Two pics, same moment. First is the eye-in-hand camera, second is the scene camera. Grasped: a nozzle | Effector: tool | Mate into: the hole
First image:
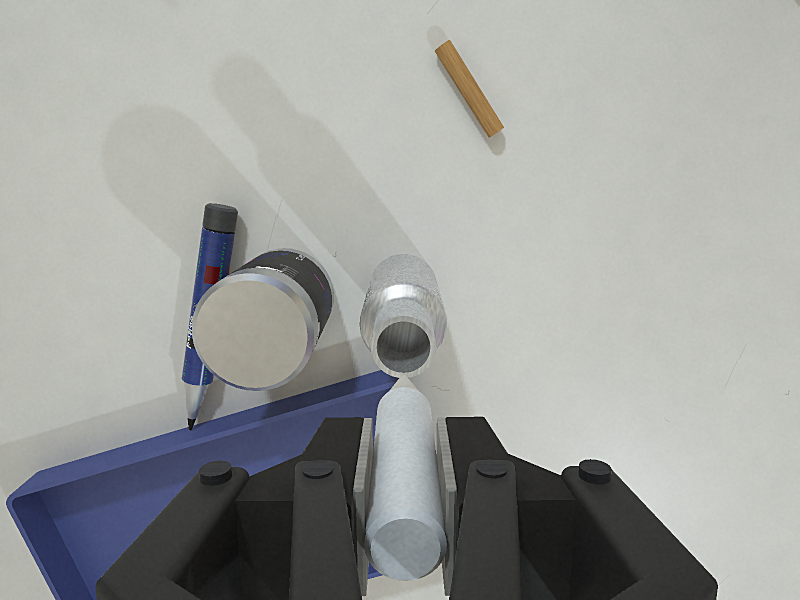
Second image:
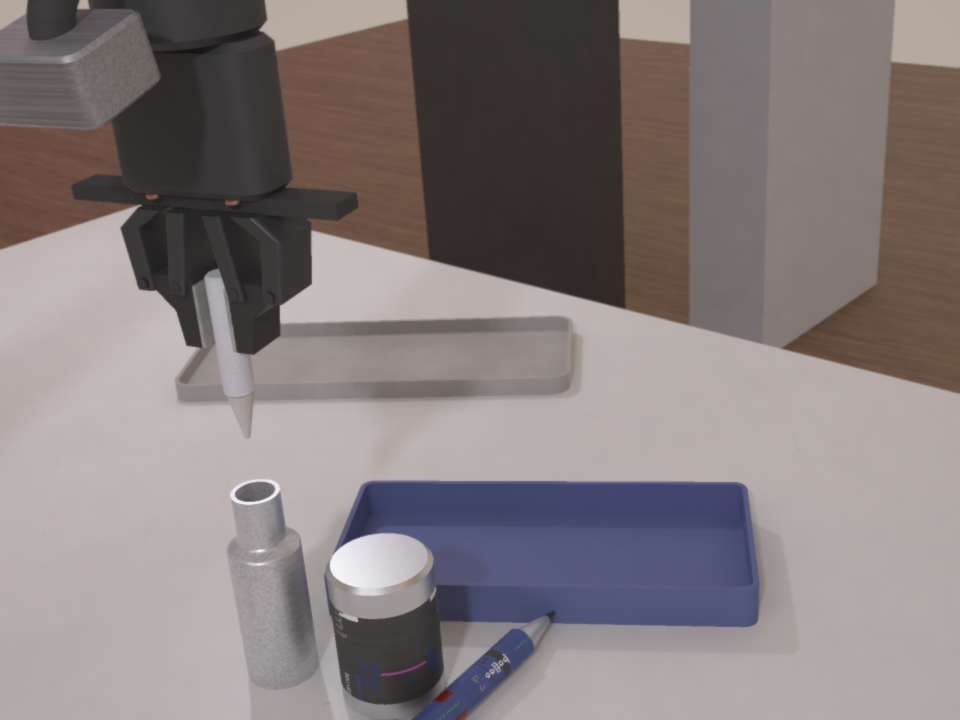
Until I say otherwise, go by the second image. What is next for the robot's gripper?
It's lined up and straight, so push it straight in.
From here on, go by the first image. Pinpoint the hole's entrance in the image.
(403, 347)
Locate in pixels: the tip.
(403, 379)
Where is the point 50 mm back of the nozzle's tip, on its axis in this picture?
(404, 481)
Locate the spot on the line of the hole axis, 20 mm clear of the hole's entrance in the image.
(403, 370)
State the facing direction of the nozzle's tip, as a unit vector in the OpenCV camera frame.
[0.00, -0.23, 0.97]
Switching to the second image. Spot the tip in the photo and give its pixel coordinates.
(247, 437)
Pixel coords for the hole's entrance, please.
(255, 491)
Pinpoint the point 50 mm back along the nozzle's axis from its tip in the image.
(228, 319)
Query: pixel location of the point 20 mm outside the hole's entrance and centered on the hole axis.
(247, 447)
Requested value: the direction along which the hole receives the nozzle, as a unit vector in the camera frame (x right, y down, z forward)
[0.07, 0.91, 0.41]
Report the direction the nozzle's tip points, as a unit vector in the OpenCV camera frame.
[0.07, 0.91, 0.41]
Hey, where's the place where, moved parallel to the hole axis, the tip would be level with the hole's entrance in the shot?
(256, 490)
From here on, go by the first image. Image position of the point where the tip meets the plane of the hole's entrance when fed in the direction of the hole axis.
(403, 350)
